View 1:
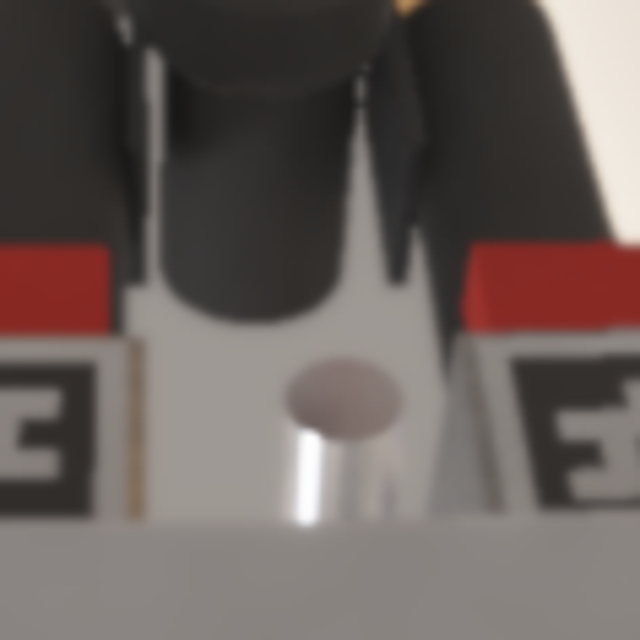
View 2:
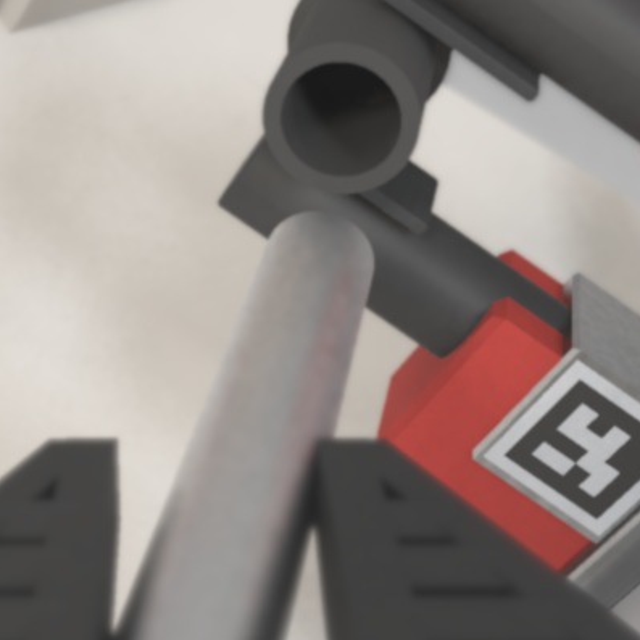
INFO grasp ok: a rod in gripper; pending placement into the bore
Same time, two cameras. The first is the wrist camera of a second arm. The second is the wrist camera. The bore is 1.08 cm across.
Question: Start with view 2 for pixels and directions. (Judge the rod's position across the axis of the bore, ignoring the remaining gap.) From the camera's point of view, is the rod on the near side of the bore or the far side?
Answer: The far side.

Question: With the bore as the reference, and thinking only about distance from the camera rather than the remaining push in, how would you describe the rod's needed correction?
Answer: Closer to the camera

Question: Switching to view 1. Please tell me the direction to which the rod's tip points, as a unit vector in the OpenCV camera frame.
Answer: [-0.03, -0.84, -0.54]

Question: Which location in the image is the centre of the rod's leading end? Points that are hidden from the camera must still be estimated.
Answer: (344, 399)

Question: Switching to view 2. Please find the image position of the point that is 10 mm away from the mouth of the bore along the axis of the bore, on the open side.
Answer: (324, 162)

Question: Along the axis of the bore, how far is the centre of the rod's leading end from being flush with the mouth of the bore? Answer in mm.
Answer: 10.4 mm

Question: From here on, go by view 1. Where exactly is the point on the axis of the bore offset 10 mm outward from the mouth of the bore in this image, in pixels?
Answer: (245, 354)

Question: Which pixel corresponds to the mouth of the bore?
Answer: (250, 261)

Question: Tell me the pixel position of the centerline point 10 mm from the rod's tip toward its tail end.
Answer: (338, 484)

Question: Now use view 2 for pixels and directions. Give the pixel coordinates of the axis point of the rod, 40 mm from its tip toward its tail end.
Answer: (219, 577)

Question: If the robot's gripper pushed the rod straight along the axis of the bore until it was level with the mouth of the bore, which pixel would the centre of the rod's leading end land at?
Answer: (335, 210)

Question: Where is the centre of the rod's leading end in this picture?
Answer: (319, 260)

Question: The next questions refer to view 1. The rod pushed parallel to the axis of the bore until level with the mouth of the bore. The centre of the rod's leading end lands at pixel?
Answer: (354, 302)

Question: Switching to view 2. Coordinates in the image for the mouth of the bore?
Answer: (340, 120)

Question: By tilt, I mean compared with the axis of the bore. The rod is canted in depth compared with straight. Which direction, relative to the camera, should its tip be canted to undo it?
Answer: Away from the camera

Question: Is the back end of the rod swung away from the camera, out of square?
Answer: Yes

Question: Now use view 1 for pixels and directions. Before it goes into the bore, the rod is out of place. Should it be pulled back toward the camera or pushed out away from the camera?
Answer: Pushed out

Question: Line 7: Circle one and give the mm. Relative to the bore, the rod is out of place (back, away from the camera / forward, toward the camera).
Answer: Forward, toward the camera, 3.7 mm
